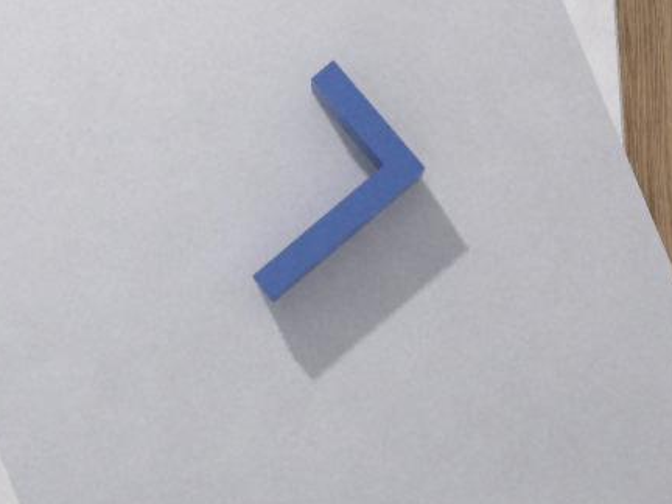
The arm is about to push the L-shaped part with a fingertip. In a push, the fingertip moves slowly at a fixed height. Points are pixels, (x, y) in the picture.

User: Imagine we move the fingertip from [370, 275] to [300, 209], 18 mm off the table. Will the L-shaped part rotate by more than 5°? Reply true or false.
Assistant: true
